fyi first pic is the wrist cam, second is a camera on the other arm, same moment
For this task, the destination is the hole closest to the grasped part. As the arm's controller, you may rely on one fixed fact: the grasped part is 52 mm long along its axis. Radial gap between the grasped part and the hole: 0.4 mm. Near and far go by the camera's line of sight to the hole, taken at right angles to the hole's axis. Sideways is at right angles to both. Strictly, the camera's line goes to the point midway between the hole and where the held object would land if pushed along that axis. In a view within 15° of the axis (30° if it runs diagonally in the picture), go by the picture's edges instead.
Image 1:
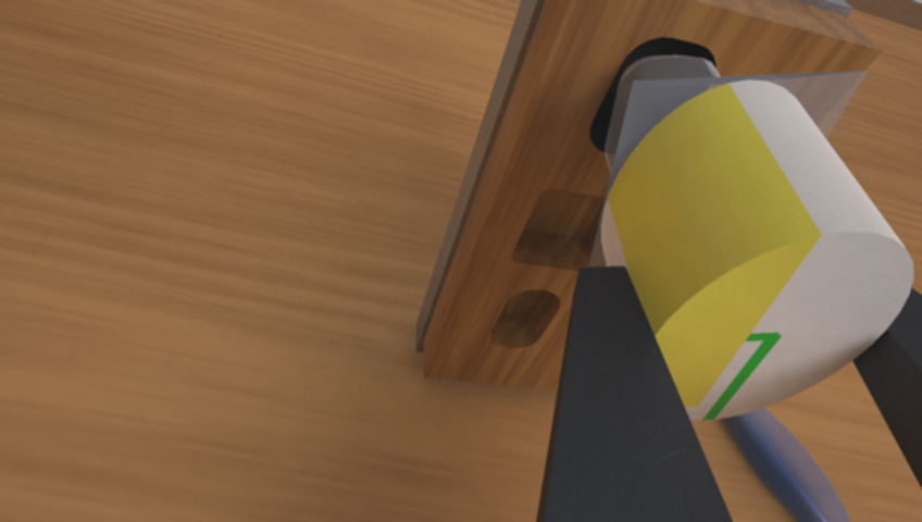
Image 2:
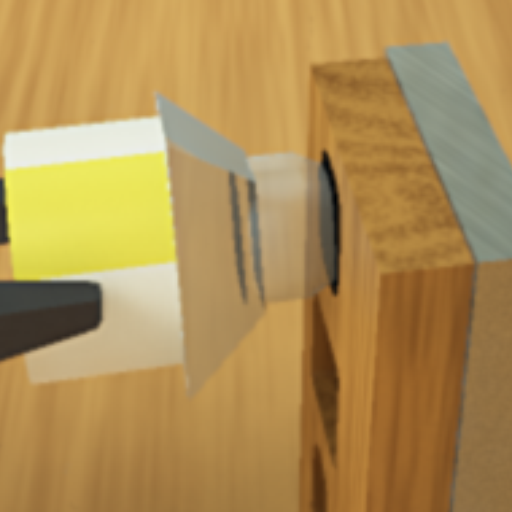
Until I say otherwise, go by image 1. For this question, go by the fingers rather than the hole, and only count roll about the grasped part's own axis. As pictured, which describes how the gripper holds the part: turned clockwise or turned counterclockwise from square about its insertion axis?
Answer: It's held turned counterclockwise from square.
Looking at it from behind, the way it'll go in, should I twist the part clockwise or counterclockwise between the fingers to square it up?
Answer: clockwise
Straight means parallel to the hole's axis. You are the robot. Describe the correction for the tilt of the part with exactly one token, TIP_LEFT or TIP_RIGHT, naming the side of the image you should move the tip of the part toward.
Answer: TIP_LEFT
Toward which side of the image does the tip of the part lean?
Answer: Right
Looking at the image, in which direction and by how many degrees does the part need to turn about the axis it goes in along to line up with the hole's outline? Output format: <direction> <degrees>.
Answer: clockwise 16
